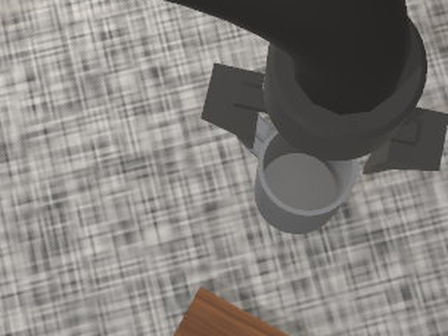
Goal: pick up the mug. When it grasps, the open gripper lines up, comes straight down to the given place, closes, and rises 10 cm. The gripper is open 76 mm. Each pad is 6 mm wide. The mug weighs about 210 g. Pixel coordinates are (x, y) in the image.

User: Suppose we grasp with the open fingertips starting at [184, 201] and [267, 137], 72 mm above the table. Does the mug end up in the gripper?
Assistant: No
